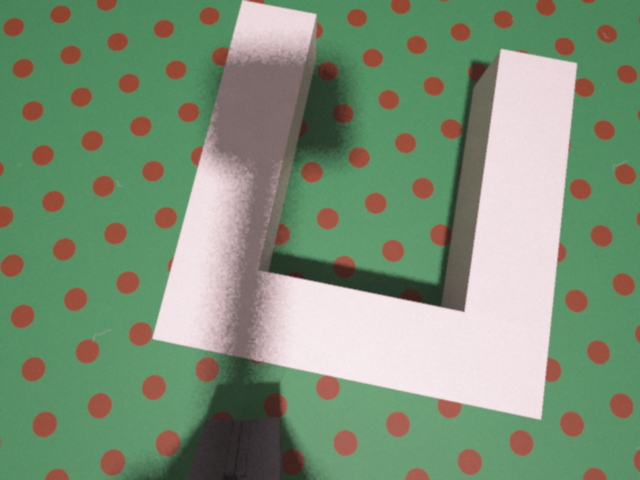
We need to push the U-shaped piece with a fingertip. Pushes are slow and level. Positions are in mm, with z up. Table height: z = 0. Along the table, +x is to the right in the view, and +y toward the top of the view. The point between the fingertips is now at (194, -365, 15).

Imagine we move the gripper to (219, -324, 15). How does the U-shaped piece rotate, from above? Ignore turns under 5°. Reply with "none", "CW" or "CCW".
none

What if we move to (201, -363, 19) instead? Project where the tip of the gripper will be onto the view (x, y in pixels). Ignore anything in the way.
(267, 427)

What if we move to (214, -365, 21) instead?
(314, 437)

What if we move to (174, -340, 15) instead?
(180, 340)
